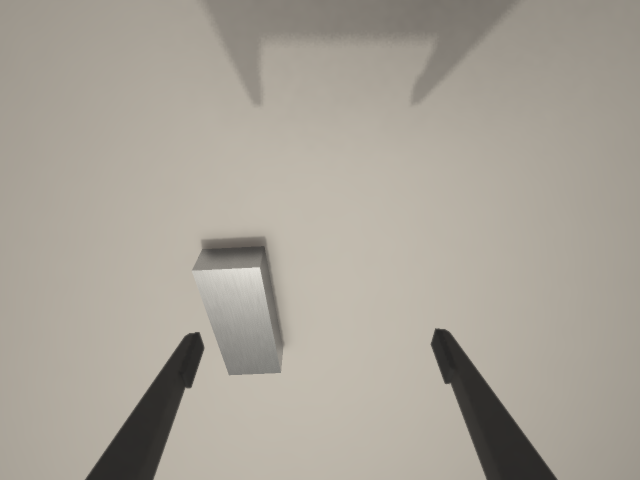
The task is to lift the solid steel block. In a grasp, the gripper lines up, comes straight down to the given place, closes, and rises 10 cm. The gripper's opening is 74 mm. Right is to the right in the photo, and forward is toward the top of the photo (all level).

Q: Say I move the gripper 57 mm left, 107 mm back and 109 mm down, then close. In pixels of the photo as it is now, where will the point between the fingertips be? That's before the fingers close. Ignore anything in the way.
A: (244, 314)

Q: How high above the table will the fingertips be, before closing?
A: 10 mm

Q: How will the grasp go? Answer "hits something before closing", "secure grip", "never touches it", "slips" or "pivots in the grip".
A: secure grip

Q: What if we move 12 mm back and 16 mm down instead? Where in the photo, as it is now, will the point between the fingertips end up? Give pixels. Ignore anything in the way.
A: (317, 325)

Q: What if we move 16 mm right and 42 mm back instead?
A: (358, 407)

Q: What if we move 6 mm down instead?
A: (317, 322)

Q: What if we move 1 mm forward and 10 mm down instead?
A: (317, 313)

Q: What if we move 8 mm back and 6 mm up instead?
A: (318, 367)

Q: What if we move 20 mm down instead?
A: (317, 294)

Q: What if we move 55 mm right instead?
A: (486, 335)

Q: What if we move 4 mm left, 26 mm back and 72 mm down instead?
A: (309, 262)
